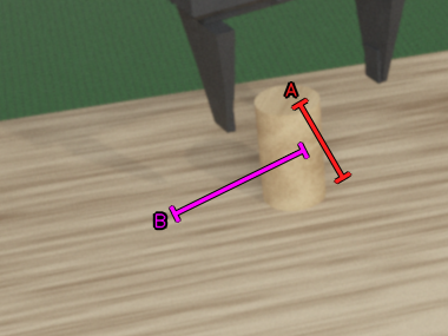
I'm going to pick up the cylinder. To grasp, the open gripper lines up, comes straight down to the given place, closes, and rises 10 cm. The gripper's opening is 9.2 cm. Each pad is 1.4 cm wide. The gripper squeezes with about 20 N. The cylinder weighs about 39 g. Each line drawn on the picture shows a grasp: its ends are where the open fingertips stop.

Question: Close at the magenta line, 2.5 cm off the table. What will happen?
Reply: A finger hits the cylinder on the way in.
